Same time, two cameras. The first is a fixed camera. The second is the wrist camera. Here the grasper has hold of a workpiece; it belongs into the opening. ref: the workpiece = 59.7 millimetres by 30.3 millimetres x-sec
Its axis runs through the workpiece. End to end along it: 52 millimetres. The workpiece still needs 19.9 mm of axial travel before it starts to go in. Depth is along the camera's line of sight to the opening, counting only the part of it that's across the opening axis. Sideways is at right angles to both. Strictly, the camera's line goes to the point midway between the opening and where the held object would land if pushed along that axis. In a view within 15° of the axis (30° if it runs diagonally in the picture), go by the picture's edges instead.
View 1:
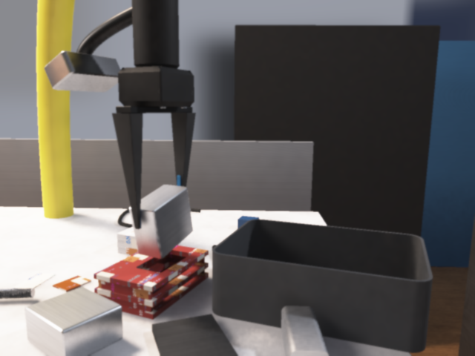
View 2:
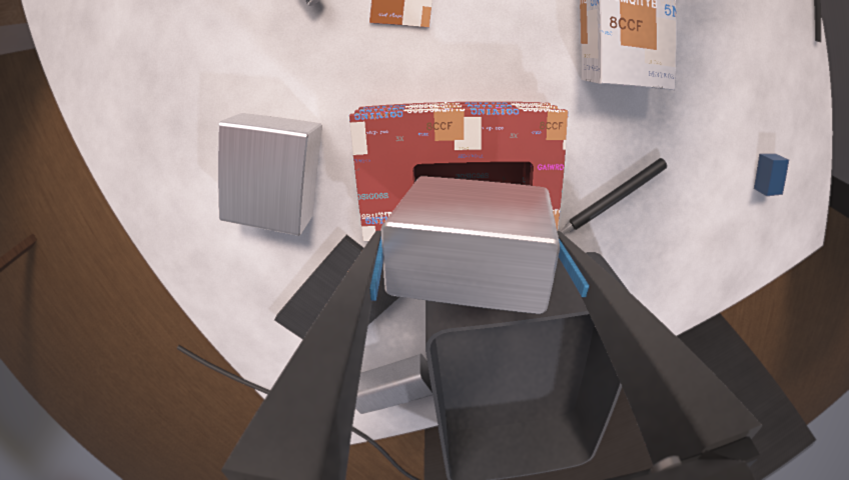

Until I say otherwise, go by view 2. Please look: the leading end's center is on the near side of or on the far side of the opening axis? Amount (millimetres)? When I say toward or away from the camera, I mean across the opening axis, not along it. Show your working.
View 2: leading end at (480, 211), opening at (474, 191)
View 1: leading end at (166, 242), opening at (165, 260)
Let g be the gap along the axis, d the offset away from view 2's camera, and s the offset to the right in view 2
s ≈ -0.2 mm
In view 2 it looks 9.6 mm out along the axis: 0.36 g + 0.93 d = 9.6
In view 1 it looks 18.3 mm out along the axis: 0.94 g - 0.1 d + 0.34 s = 18.3
Solving: g = 19.8 mm, d = 2.6 mm
Final answer: Far side, 2.6 mm
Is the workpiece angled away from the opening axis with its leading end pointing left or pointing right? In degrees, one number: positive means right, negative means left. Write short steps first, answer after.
Leading end at (480, 211)
50 mm back along its center line: (467, 268)
If it were straight, that would be at (499, 269)
The difference has a component of 31.0 px left
At about 2.92 px/mm, that's 31.0 / 2.92 = 10.6 mm
Its rear end leans asin(10.6 / 50) = 12° that way, so its leading end points right
Final answer: +12
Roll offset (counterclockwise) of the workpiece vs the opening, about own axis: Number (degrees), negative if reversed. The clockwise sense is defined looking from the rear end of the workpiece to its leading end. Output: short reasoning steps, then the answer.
Across its leading end, its midline runs from (419, 206) to (543, 218)
Matched to the opening, that would run from (419, 208) to (543, 215)
So it's rolled about 2° clockwise
Final answer: -2
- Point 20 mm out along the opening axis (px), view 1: (164, 241)
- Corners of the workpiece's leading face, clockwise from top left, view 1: (138, 254), (171, 227), (193, 231), (161, 259)
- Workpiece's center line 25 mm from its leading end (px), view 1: (163, 220)
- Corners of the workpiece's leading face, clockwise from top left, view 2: (419, 177), (547, 188), (538, 245), (419, 233)
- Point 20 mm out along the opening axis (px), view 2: (479, 206)
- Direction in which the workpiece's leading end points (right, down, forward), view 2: [0.22, -0.46, 0.86]
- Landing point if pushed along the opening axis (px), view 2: (475, 196)
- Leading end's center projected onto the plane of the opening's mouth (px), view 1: (167, 260)
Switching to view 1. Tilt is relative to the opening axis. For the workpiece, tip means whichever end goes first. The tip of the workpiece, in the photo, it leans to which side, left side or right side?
right
